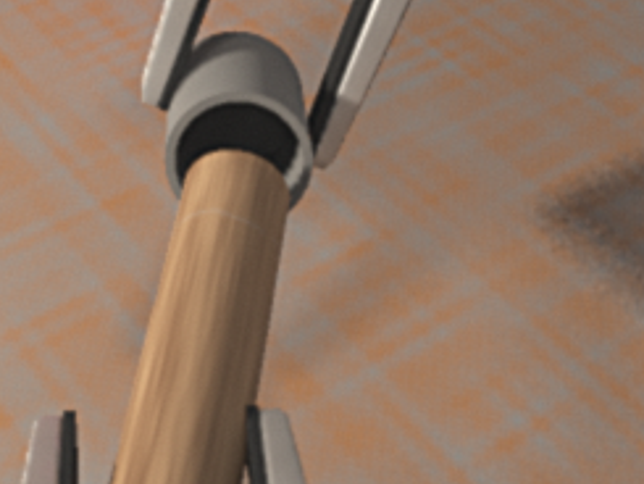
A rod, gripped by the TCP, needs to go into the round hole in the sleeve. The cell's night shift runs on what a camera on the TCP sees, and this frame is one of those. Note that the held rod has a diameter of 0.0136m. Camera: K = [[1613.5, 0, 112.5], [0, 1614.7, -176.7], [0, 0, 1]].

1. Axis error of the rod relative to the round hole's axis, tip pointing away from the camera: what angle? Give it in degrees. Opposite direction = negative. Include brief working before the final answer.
If it were straight, the rod would be seen about 25° from end-on
It's seen about 42° from end-on
Its rear end leans 42 - 25 = 17° farther from the camera, so its tip points closer to the camera
So: -17
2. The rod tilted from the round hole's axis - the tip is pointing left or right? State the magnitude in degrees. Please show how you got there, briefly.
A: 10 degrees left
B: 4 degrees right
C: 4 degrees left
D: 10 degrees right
Tip at (237, 192)
30 mm back along its center line: (200, 369)
If it were straight, that would be at (242, 308)
The difference has a component of 45.2 px left
At about 8.95 px/mm, that's 45.2 / 8.95 = 5.1 mm
Its rear end leans asin(5.1 / 30) = 10° that way, so its tip points right
So: D
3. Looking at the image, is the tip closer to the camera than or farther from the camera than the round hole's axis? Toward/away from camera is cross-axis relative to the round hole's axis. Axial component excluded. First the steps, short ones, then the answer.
Tip at (237, 192), round hole at (238, 161)
Gap along the axis ≈ 4.1 mm
Pushed straight in, it lands at (236, 179)
Its miss has a component of 17.4 px farther from the camera
Scale that way ≈ 7.14 px/mm
Offset = 17.4 / 7.14 = 2.4 mm
So: Farther
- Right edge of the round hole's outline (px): (303, 159)
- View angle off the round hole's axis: 24 degrees
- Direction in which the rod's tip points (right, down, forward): [0.21, -0.47, 0.86]
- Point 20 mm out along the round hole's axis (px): (241, 230)
